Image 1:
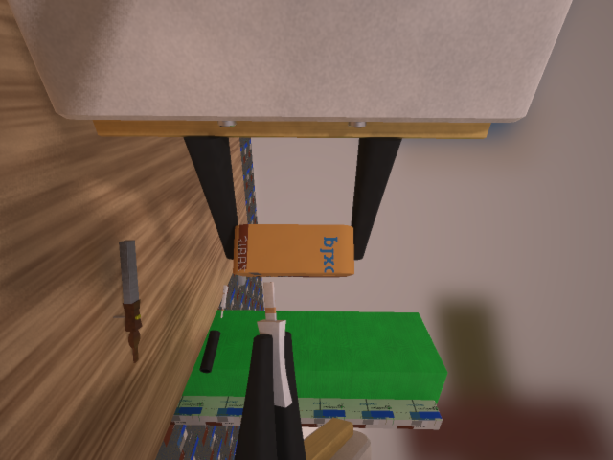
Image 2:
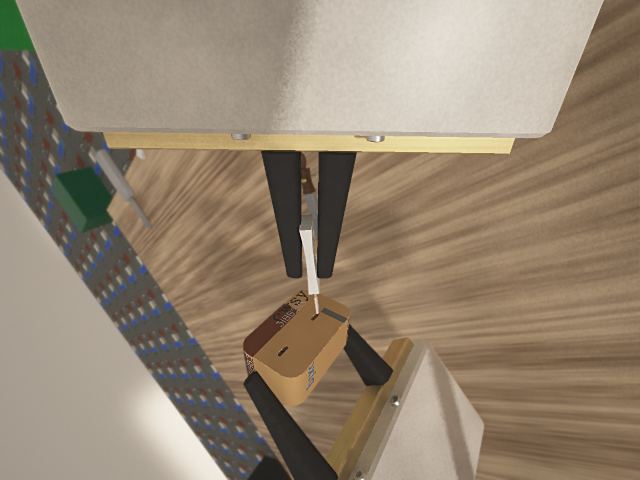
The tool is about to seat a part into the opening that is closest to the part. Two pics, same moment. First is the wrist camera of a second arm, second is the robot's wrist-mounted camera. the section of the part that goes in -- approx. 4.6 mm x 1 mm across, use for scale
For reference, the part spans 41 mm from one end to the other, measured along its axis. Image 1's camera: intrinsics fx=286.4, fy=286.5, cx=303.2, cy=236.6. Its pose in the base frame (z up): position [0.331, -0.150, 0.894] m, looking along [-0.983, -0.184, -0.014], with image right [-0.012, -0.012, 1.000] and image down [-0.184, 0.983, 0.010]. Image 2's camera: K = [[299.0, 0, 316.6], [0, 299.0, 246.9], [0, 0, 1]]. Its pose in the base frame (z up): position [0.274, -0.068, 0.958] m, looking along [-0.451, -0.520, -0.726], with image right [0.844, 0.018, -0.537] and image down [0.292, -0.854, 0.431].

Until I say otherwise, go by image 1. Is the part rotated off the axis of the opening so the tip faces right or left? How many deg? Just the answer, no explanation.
left, 6°

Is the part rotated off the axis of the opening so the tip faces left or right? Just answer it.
left
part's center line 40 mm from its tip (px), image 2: (306, 224)
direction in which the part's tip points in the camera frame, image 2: [0.09, 0.82, 0.56]
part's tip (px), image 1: (268, 282)
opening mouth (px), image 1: (272, 275)
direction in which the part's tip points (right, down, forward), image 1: [-0.09, -0.99, 0.12]
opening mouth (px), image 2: (315, 316)
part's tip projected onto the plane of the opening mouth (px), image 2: (317, 314)

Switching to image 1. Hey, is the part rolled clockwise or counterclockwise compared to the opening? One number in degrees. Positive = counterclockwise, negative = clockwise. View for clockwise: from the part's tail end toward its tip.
33

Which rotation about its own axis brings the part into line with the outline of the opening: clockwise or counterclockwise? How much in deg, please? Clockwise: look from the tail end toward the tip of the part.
clockwise, 33°
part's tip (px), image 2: (317, 310)

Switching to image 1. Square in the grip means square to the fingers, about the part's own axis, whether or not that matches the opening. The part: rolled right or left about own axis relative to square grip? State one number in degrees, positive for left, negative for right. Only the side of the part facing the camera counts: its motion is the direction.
0
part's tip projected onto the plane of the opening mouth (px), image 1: (268, 275)

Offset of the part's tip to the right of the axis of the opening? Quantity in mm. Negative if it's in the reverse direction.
-1.4
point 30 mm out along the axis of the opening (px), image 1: (270, 363)
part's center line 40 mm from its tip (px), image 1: (276, 399)

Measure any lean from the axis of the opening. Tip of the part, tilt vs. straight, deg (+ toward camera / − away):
3°

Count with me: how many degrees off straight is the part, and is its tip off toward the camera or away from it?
3 degrees, toward the camera.
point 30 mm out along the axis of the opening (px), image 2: (316, 255)

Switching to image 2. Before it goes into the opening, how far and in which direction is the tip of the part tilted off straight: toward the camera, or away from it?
2° away from the camera

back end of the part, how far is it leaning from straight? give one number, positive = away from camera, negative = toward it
-2°

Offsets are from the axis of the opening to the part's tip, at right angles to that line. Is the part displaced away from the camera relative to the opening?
Yes

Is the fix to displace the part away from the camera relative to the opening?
No
